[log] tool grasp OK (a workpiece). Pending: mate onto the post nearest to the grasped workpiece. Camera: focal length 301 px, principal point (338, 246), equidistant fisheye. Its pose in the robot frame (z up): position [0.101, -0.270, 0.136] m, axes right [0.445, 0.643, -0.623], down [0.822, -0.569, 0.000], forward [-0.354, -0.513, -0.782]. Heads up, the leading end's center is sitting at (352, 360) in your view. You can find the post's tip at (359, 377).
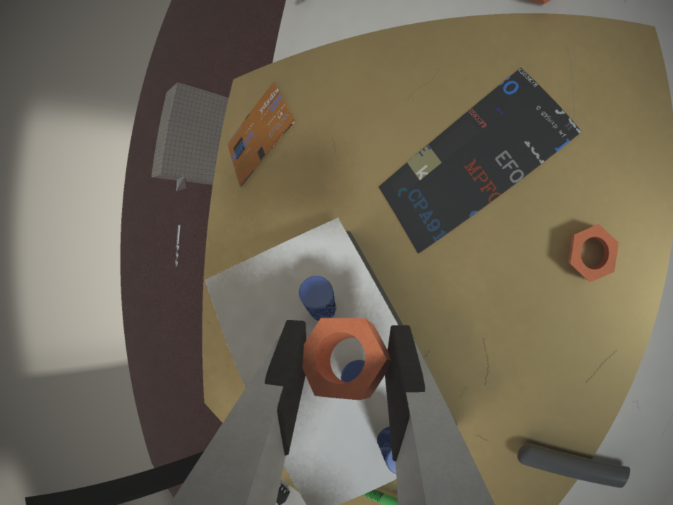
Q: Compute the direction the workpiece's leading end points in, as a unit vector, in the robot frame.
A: [0.17, -0.46, -0.87]
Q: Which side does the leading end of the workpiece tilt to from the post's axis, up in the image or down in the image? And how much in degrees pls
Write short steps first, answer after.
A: Leading end at (352, 360)
10 mm back along its center line: (339, 358)
If it were straight, that would be at (353, 359)
The difference has a component of 1.8 px up in the image
At about 4.22 px/mm, that's 1.8 / 4.22 = 0.4 mm
Its back end leans asin(0.4 / 10) = 2° that way, so its leading end points down in the image
=> down, 2°
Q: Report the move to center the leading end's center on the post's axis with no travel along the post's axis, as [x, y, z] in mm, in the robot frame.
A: [6.1, -0.1, 0.0]
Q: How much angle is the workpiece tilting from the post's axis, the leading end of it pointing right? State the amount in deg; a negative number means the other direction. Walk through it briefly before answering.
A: Leading end at (352, 360)
10 mm back along its center line: (339, 358)
If it were straight, that would be at (353, 359)
The difference has a component of 13.2 px left
At about 4.31 px/mm, that's 13.2 / 4.31 = 3.1 mm
Its back end leans asin(3.1 / 10) = 18° that way, so its leading end points right
=> 18
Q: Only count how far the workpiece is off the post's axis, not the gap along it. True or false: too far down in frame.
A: False
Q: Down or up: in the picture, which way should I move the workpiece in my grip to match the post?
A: down
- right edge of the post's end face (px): (377, 377)
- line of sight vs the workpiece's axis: 17°
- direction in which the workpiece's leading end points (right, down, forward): [0.33, 0.40, 0.85]
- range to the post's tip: 9.9 cm
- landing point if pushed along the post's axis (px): (351, 361)
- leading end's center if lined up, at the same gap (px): (362, 380)
